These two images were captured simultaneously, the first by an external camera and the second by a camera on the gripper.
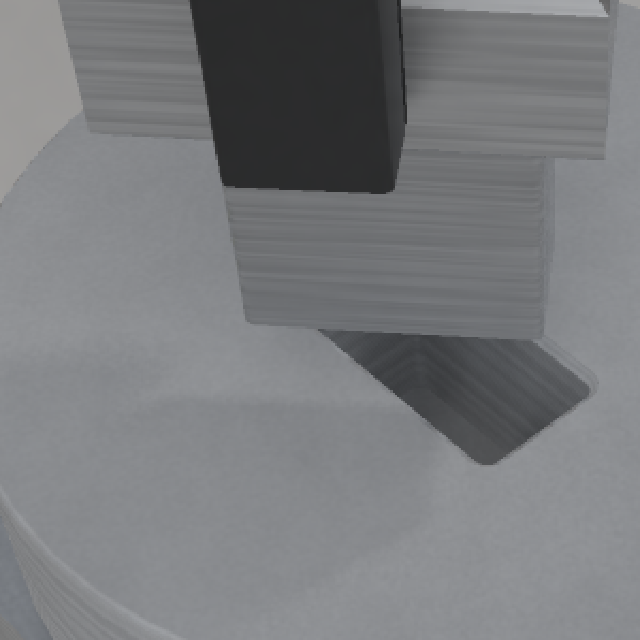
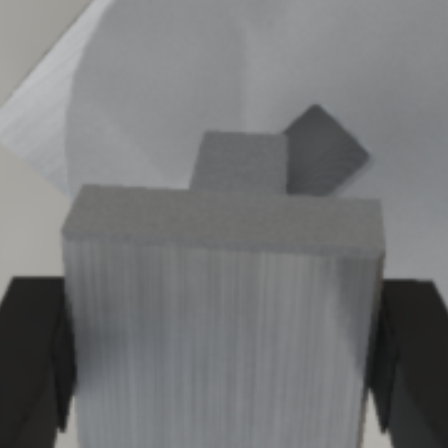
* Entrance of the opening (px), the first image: (445, 346)
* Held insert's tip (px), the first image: (402, 277)
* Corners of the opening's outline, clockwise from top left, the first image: (300, 309), (409, 238), (595, 384), (485, 464)
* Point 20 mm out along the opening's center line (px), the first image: (436, 209)
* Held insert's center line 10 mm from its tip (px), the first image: (395, 201)
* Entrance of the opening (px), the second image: (288, 182)
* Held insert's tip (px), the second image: (243, 209)
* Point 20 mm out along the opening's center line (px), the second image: (284, 230)
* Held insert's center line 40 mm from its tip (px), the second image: (224, 335)
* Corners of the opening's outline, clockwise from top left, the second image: (206, 204), (315, 102), (373, 159), (262, 255)
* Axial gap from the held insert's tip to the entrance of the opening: 18 mm
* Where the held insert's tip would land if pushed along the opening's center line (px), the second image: (250, 167)
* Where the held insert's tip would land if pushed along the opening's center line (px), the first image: (412, 397)

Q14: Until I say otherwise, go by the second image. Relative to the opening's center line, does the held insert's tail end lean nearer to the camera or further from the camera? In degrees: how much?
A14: 0 degrees

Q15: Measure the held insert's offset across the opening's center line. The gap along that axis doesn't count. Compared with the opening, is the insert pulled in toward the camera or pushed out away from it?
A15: Pulled in

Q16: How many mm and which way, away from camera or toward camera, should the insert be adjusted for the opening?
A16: 2 mm away from the camera.

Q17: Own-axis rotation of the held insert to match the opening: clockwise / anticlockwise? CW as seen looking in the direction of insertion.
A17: Clockwise

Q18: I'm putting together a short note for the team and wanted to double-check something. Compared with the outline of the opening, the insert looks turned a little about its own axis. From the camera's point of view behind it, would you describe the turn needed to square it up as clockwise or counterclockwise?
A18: Clockwise

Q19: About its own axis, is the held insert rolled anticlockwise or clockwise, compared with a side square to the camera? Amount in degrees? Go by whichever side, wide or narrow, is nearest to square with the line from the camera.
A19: Anticlockwise, 6 degrees

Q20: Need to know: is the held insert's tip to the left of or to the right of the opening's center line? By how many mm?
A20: Left, 8 mm

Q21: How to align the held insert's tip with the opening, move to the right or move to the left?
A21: Right

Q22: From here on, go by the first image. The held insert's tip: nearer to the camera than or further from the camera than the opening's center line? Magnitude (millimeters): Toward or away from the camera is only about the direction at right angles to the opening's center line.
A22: Nearer, 7 mm

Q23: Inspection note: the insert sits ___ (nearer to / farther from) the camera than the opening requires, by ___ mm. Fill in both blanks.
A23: Nearer to, 7 mm
